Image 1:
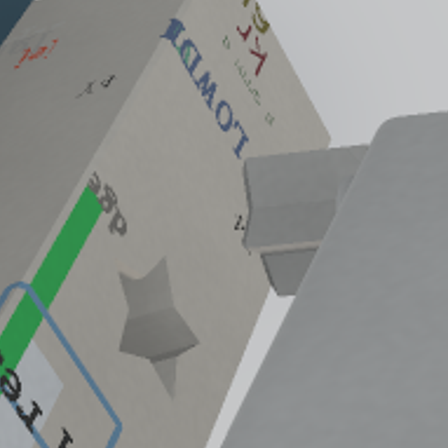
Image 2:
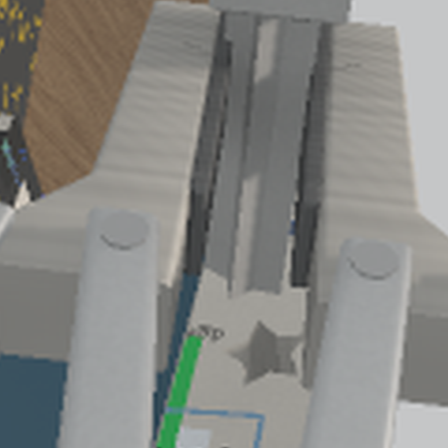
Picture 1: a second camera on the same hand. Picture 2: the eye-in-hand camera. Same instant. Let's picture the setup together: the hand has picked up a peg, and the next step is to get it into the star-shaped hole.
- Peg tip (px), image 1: (262, 220)
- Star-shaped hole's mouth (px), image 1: (155, 321)
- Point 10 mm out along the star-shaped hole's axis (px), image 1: (271, 289)
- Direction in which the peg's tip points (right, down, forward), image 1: [-0.98, 0.10, 0.18]
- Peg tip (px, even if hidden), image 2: (247, 275)
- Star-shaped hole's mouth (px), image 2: (265, 353)
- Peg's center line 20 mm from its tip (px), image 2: (260, 166)
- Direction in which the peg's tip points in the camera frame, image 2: [-0.09, 0.77, 0.63]
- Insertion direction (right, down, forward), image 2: [0.09, 0.80, 0.60]
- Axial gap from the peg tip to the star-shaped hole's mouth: 9.0 mm
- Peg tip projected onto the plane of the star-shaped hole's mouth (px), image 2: (253, 321)
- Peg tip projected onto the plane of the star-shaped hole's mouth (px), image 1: (159, 250)
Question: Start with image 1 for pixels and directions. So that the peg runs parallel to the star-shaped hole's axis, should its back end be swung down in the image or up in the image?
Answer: Up
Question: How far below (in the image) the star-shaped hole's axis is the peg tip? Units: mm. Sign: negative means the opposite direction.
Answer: -5.1
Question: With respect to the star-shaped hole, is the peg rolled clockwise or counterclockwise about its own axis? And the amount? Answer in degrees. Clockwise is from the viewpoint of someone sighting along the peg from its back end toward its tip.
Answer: 4.5° counterclockwise
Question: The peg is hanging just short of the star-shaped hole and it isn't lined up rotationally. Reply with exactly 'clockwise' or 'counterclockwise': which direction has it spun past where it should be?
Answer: counterclockwise
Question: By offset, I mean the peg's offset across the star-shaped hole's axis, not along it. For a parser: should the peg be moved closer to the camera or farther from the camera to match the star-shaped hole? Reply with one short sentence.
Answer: It should be moved closer to the camera.
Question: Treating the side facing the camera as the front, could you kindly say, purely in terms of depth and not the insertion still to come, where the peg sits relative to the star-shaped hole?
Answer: Behind it
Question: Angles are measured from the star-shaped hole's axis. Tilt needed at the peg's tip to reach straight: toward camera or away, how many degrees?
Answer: Away, 4.5°
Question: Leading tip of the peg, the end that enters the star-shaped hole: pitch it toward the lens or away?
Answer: Away
